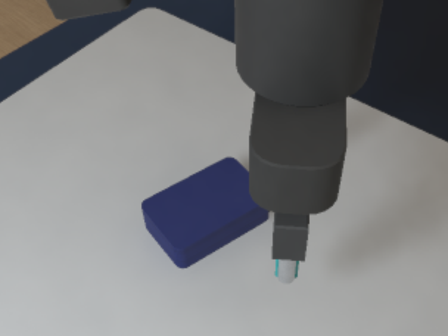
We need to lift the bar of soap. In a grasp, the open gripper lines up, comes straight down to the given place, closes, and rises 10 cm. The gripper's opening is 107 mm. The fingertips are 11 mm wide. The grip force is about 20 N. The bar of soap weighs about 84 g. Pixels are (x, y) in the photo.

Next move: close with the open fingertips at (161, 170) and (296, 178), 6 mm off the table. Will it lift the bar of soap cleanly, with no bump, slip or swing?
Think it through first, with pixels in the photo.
Way in: clear.
The fingers overlap it by 18 mm from their tips.
They meet a corner or a slope.
That's too steep for friction to hold.
Answer: No.
